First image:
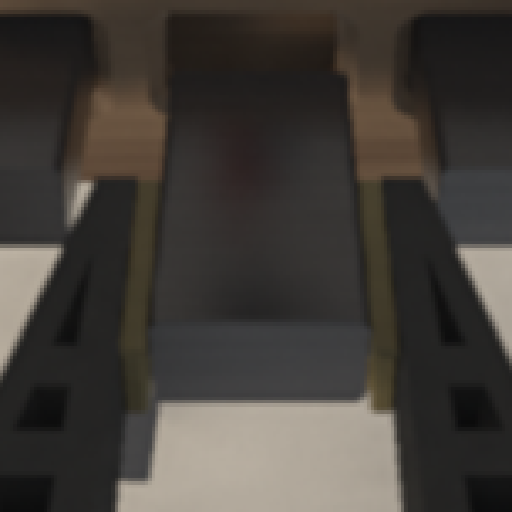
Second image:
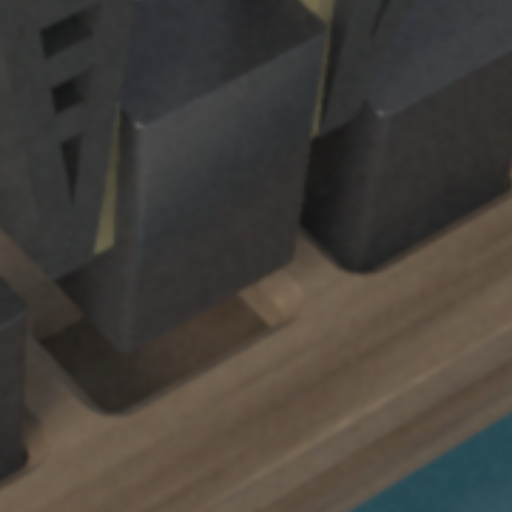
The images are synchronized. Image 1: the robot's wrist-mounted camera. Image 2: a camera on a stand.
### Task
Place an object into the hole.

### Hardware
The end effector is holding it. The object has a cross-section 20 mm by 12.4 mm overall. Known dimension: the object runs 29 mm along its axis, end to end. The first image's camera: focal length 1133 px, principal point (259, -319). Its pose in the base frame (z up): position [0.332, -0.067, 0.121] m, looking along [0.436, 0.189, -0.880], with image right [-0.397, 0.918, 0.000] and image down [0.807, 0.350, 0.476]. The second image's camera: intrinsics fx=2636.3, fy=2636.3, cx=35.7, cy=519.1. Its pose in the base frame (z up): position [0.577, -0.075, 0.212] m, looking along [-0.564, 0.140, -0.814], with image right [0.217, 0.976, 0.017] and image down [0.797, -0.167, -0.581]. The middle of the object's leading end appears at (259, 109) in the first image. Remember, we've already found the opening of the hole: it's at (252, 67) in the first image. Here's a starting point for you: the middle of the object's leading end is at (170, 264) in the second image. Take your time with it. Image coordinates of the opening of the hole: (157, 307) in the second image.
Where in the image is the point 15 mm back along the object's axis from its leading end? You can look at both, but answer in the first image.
(259, 230)
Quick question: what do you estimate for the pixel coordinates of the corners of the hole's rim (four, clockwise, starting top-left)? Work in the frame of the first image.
(160, 24), (343, 24), (339, 107), (165, 107)
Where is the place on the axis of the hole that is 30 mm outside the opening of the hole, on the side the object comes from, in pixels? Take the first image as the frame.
(250, 315)
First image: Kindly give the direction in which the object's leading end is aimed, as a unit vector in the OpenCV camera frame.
[0.00, -0.48, 0.88]
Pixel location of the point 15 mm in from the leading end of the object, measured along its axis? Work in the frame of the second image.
(181, 149)
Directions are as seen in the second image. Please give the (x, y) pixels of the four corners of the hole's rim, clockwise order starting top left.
(22, 312), (201, 214), (291, 303), (110, 406)
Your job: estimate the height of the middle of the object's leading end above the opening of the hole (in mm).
6
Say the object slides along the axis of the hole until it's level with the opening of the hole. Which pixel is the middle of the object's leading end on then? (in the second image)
(167, 306)
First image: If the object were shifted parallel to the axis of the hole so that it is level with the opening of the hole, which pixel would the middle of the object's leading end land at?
(259, 69)
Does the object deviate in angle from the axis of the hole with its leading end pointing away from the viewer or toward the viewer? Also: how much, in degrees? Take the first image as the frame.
0°
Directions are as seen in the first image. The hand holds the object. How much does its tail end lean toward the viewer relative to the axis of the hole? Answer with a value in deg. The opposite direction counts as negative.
0
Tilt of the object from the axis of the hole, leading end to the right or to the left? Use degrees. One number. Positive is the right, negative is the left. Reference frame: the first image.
0
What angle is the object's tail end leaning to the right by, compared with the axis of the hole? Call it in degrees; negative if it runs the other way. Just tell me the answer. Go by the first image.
0
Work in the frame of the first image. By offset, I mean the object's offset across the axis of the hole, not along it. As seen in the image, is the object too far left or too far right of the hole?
Too far right
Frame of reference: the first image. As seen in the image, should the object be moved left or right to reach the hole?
Left
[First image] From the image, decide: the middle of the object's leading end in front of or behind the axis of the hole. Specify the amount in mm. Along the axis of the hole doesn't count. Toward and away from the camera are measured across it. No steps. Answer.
0 mm
